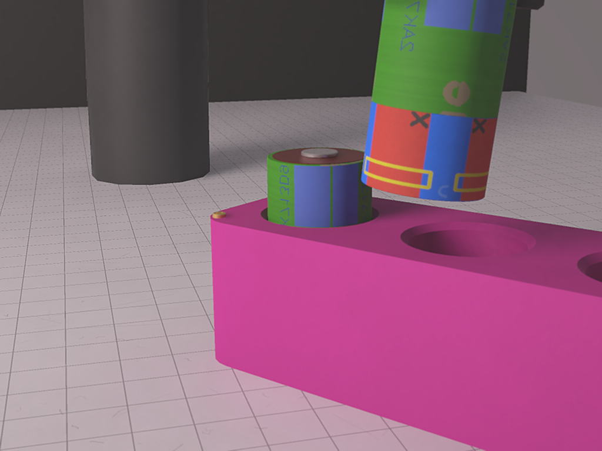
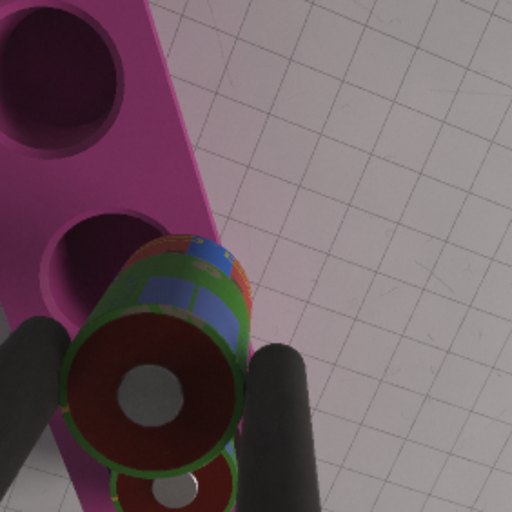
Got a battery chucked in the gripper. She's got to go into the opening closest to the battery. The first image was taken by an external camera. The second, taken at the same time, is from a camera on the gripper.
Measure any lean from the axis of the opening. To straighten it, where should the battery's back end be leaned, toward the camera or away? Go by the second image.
It should be leaned away from the camera.
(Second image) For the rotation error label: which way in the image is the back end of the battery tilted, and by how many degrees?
Left, 7°
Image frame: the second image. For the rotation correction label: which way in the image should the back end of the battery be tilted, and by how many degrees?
Right, 7°
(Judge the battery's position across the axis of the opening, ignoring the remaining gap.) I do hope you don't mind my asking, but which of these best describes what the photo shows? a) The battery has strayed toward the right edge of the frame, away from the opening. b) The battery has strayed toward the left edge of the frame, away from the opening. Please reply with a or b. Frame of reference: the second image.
a
